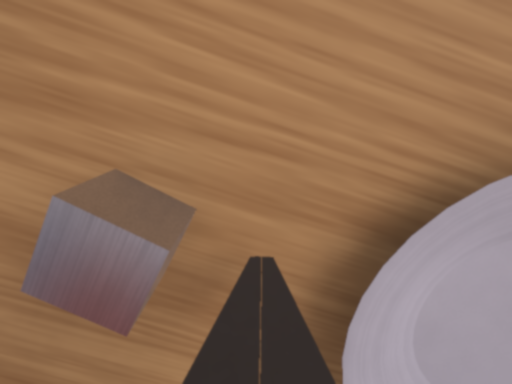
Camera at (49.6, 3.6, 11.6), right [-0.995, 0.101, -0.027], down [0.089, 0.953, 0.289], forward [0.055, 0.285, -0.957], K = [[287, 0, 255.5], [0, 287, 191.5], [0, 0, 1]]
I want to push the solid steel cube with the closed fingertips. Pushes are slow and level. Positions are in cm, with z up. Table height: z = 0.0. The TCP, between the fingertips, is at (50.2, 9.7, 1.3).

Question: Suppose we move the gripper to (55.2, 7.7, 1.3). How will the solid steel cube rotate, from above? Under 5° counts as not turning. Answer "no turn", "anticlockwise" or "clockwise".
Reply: anticlockwise

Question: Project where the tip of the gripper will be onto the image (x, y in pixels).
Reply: (132, 228)
